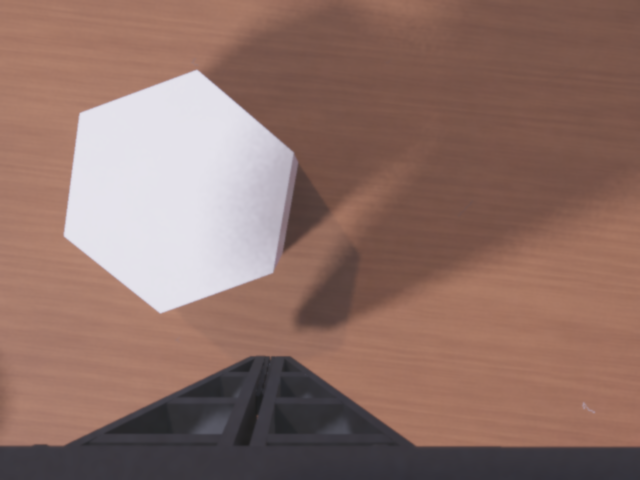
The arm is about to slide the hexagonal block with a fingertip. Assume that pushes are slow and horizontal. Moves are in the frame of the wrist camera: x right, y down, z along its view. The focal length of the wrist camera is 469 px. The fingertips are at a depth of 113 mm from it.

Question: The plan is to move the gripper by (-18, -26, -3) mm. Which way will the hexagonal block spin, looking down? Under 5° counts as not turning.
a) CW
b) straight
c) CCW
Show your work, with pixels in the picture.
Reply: The push goes from (270, 364) to (193, 256).
In the picture, it goes mostly up.
The center of mass is at (196, 194). Projected to the push's height, it's at (201, 194).
The push's line passes left of the center of mass.
Pushing up, left of the center of mass, turns it clockwise.
Answer: a

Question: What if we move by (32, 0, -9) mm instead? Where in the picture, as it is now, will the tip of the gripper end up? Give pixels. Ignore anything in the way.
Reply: (410, 375)

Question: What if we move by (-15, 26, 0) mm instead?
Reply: (206, 473)
